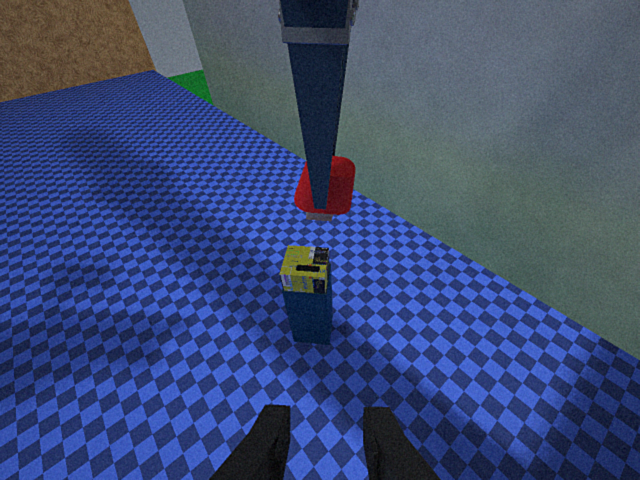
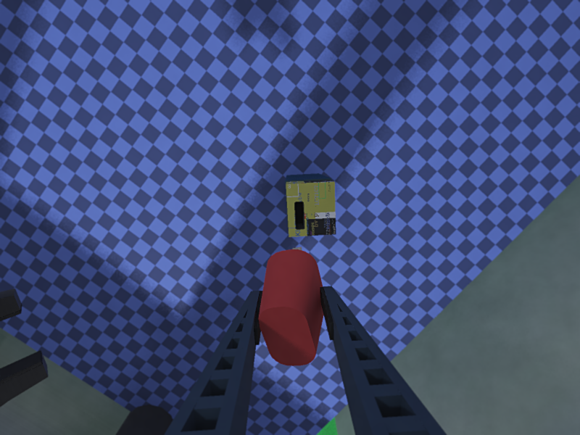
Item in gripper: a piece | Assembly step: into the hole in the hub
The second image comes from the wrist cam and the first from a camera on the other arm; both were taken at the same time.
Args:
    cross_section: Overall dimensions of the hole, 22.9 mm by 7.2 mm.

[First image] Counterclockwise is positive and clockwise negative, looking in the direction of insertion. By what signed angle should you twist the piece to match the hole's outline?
-10°

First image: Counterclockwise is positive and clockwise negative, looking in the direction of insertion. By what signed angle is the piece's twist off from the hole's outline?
+10°

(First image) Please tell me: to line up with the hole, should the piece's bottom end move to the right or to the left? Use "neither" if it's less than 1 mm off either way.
Left

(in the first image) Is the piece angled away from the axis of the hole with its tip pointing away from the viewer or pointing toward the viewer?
Away

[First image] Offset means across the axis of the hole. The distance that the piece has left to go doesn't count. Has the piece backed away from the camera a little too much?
No

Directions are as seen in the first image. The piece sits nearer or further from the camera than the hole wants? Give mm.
Nearer, 5.2 mm.

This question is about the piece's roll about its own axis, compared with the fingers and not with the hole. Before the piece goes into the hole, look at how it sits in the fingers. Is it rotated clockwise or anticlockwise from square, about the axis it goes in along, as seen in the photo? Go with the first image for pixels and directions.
It's rotated anticlockwise from square.

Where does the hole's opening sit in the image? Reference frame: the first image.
(307, 268)

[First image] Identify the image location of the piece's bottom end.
(318, 218)

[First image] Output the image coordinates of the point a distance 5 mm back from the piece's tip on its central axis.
(319, 214)

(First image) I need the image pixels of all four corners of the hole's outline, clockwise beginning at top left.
(297, 264), (319, 266), (319, 272), (295, 270)

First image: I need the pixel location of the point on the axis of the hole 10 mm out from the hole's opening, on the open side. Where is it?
(307, 261)

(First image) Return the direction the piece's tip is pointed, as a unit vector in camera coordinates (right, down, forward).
[-0.16, 0.57, 0.80]

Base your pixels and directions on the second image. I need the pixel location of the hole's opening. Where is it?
(299, 215)

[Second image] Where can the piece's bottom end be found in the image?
(301, 261)

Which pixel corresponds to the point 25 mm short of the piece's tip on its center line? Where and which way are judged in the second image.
(296, 289)

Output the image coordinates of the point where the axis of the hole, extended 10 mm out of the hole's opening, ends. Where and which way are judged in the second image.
(300, 218)

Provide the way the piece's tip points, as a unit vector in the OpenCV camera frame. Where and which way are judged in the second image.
[0.13, -0.40, 0.91]

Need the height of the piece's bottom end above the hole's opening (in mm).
67.1 mm

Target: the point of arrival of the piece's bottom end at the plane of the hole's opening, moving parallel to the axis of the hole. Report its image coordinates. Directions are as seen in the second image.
(297, 232)

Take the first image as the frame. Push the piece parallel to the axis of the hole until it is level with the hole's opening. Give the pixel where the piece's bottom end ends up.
(322, 271)

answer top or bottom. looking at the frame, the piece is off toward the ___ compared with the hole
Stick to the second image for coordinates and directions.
bottom

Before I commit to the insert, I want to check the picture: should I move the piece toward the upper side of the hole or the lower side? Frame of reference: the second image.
Move it toward the upper side in the picture.
